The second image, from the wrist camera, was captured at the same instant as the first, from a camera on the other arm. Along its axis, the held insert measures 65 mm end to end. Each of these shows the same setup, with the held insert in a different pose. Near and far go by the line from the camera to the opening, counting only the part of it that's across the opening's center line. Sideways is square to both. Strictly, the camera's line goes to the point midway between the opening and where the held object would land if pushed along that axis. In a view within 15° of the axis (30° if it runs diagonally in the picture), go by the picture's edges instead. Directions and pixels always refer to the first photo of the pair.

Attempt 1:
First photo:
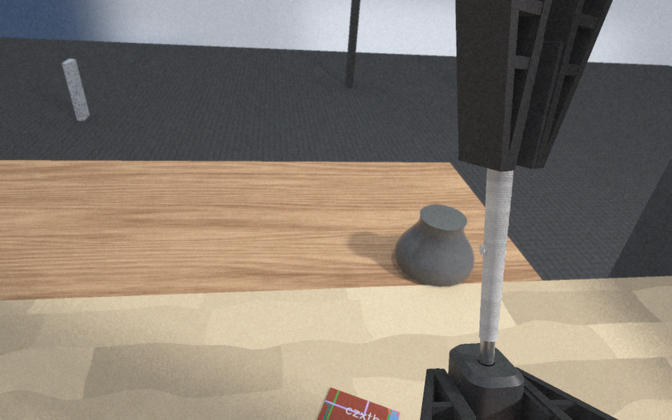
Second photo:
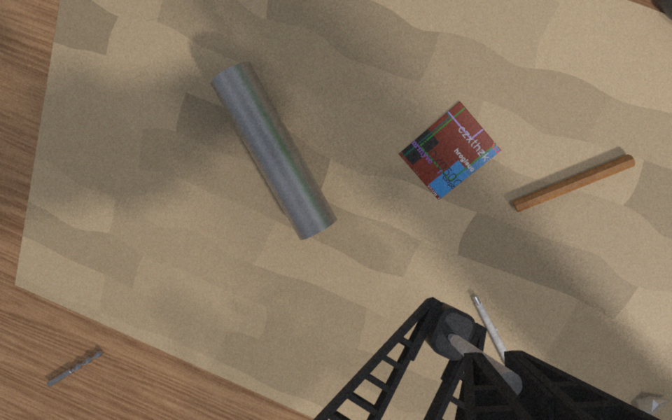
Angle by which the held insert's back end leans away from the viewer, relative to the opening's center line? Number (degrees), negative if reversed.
0
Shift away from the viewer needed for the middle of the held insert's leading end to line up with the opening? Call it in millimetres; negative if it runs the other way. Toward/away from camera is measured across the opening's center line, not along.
0
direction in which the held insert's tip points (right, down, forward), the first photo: [0.00, 0.98, 0.19]

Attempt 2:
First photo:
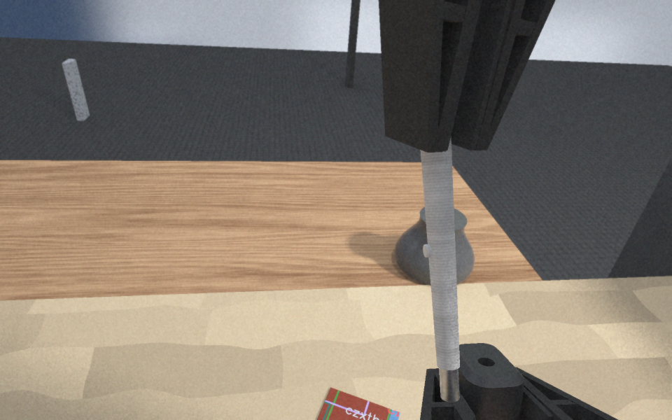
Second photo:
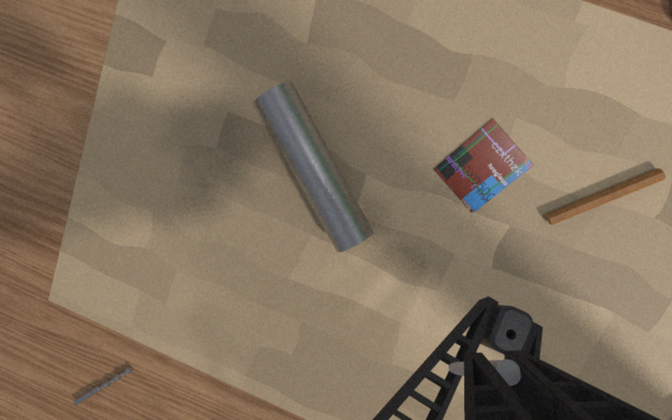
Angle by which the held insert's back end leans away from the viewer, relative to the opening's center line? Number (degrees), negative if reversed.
6
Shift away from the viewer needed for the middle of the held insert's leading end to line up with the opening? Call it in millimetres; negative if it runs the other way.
28
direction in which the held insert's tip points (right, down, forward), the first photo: [0.07, 1.00, 0.05]

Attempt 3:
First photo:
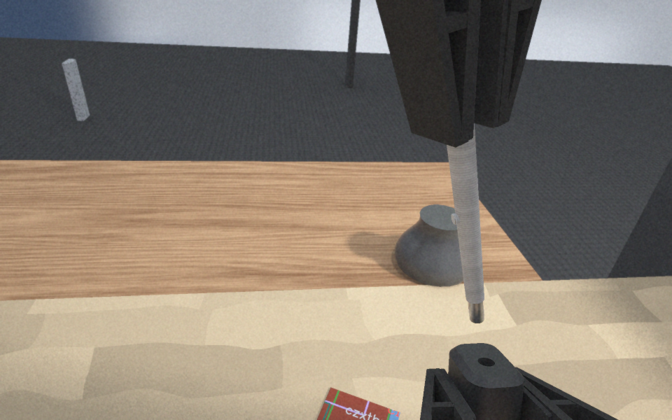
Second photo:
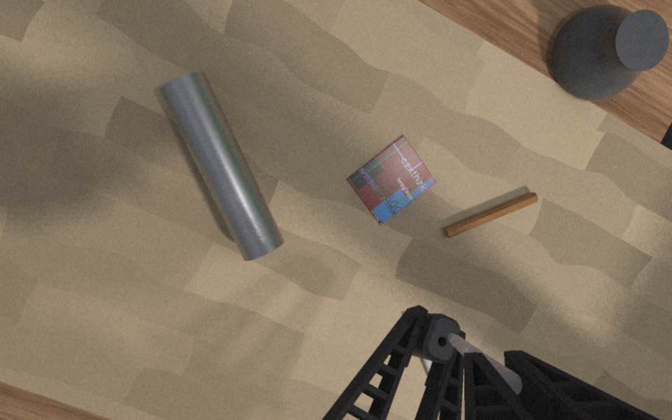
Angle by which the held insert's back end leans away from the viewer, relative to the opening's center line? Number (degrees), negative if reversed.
-17
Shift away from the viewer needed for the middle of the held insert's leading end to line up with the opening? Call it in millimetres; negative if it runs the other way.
0
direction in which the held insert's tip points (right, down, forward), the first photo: [0.21, 0.89, 0.41]

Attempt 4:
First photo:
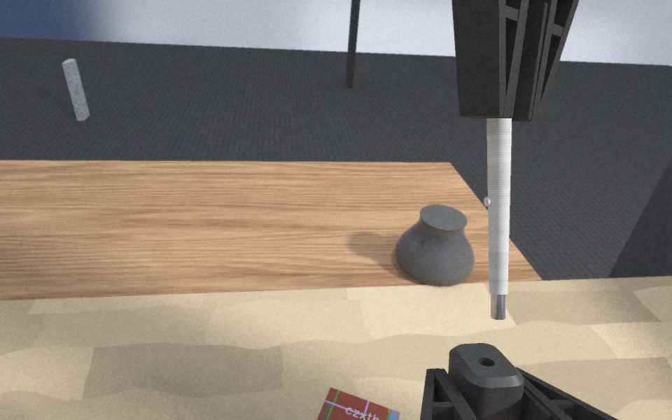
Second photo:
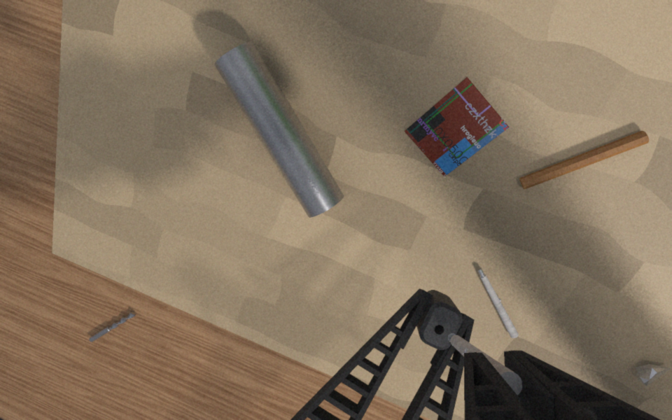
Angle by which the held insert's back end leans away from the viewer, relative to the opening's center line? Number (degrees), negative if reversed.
8
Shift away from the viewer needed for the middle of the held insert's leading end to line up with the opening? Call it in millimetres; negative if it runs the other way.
-3
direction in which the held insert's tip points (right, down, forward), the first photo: [0.01, 1.00, 0.04]
